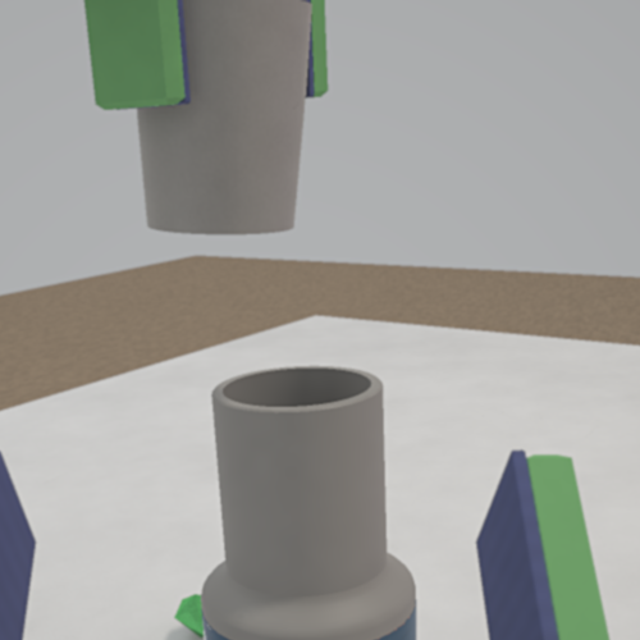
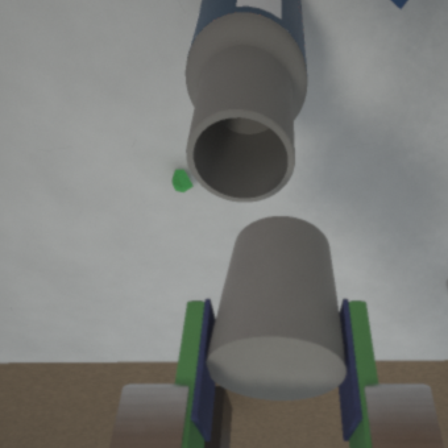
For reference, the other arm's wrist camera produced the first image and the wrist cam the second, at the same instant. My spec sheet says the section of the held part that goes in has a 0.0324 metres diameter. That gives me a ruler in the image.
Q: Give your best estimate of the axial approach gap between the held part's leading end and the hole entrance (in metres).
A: 0.0360
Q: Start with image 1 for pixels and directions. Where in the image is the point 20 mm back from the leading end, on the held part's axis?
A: (220, 121)
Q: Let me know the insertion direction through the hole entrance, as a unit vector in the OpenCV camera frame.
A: [0.07, 0.94, 0.33]
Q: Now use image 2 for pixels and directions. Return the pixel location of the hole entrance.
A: (241, 162)
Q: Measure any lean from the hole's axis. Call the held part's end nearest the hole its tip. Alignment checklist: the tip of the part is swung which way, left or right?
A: right
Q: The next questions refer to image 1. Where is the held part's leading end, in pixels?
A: (220, 226)
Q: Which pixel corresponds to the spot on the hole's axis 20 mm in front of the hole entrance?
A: (291, 295)
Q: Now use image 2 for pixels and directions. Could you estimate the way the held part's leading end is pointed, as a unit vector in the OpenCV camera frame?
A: [0.05, -0.80, 0.59]
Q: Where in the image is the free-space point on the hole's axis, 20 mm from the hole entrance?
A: (237, 202)
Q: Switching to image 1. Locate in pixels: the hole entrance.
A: (296, 386)
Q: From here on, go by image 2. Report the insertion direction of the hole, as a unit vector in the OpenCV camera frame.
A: [0.00, -0.84, 0.54]
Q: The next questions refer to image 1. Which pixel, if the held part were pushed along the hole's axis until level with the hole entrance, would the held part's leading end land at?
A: (233, 398)
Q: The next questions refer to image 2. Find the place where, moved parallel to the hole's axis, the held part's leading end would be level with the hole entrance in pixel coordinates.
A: (281, 176)
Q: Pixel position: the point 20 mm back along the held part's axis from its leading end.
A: (279, 305)
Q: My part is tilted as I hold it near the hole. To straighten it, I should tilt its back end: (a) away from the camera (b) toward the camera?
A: a
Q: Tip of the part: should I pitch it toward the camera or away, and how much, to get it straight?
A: Toward, 3°
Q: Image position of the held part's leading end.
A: (281, 252)
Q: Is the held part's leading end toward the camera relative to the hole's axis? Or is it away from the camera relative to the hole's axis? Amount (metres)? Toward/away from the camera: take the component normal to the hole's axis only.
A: 0.0050 m away
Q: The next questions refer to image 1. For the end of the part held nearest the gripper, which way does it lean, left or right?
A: right
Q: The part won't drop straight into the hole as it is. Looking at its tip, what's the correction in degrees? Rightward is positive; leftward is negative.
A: +4°
